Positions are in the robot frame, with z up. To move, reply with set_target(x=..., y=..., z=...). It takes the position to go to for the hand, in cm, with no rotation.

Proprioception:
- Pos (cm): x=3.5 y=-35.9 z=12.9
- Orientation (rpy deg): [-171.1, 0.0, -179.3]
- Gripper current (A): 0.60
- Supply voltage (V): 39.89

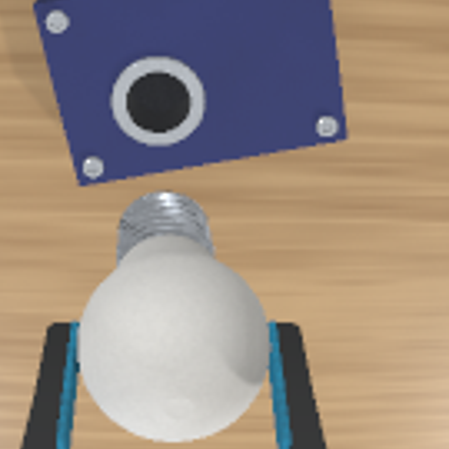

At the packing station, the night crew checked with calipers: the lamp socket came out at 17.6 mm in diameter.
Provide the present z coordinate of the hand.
12.9 cm
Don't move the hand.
set_target(x=3.5, y=-35.9, z=12.9)
